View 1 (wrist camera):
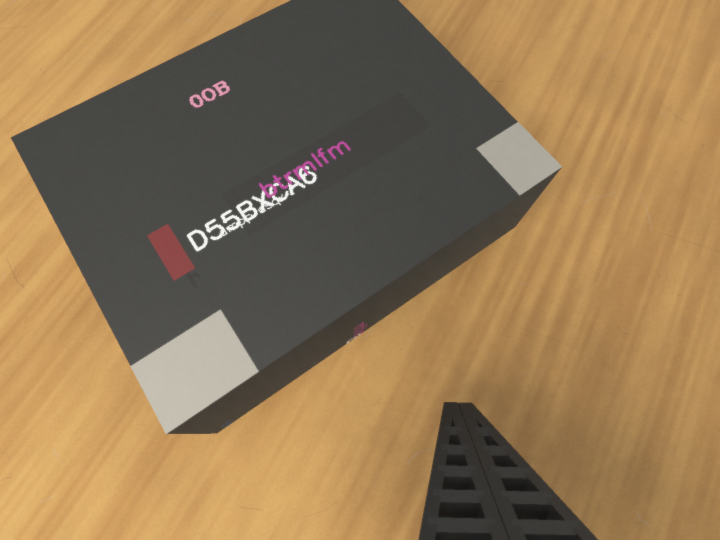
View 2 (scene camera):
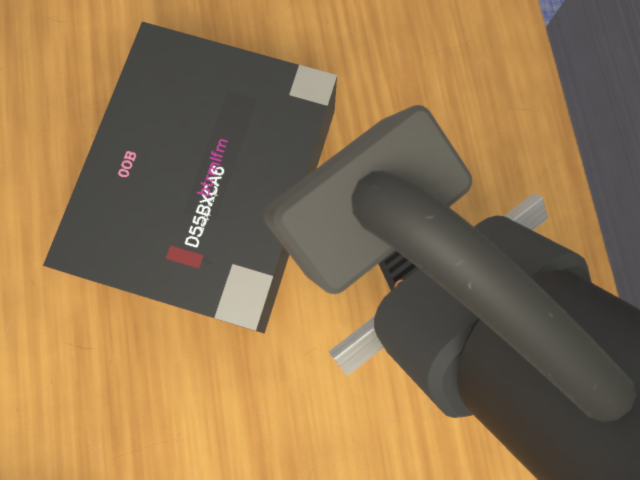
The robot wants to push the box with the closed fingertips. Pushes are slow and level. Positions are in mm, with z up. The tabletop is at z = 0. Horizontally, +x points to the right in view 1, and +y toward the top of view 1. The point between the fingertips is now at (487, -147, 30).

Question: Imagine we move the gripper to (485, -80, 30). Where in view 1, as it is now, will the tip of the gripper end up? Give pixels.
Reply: (437, 196)

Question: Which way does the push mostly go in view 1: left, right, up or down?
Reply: up

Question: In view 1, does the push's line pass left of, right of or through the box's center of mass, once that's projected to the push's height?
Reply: Right of it

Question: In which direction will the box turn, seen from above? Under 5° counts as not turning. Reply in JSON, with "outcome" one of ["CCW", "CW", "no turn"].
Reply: {"outcome": "CCW"}
